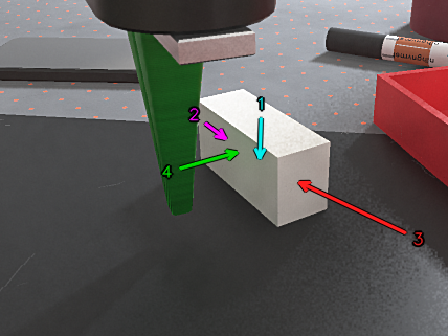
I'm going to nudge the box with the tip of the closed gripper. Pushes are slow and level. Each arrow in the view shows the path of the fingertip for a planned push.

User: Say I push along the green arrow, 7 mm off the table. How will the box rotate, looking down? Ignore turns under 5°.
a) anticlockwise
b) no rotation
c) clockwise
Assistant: c
